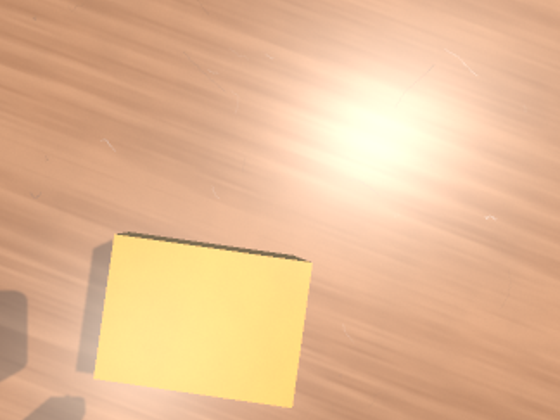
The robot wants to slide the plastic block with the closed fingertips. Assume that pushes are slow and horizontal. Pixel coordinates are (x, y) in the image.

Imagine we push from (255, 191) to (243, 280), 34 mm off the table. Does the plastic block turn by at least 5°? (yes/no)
yes
